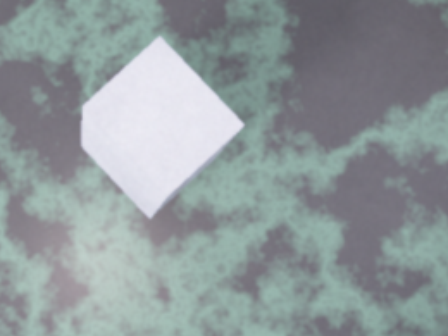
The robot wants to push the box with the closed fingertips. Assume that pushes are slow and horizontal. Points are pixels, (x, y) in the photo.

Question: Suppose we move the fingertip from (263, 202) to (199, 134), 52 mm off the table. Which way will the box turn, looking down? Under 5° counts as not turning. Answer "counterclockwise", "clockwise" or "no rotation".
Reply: counterclockwise
